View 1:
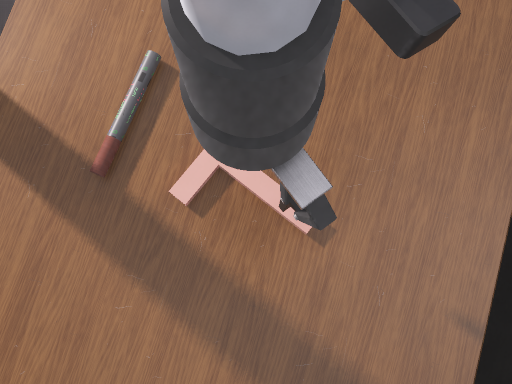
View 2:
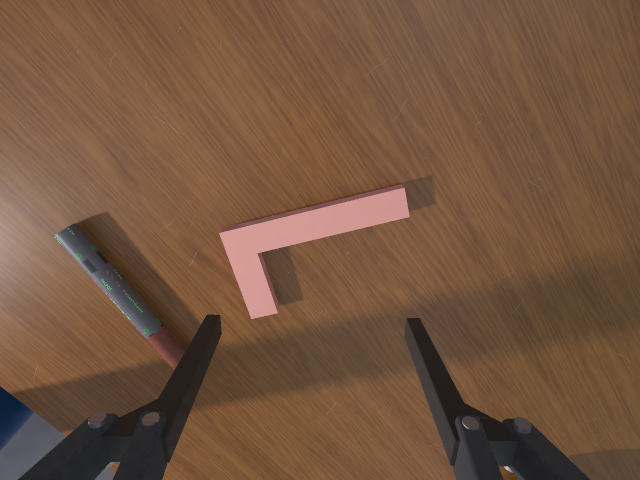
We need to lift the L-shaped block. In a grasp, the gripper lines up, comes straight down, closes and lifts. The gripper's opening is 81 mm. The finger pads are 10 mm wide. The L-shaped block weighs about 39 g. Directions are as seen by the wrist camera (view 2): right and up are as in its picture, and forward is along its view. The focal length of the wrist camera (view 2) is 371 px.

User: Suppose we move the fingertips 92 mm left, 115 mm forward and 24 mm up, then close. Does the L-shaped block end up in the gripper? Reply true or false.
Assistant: false

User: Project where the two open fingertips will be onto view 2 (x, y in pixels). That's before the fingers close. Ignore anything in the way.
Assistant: (139, 256) and (247, 259)

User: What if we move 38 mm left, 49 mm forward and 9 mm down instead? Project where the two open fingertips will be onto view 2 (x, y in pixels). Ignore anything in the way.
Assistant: (177, 321) and (319, 323)

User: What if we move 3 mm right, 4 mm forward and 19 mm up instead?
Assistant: (230, 280) and (409, 284)
